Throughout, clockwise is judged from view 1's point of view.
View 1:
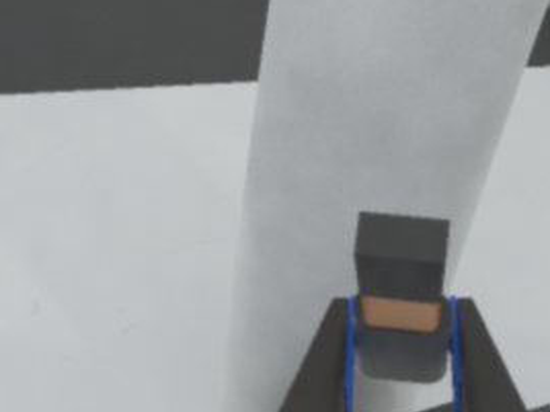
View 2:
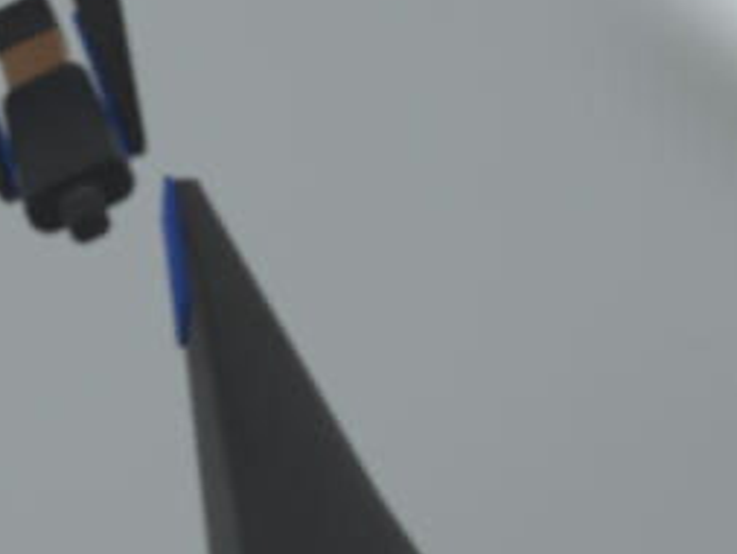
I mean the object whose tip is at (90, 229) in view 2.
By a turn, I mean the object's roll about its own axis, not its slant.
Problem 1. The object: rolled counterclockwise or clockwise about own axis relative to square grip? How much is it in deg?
clockwise, 6 deg
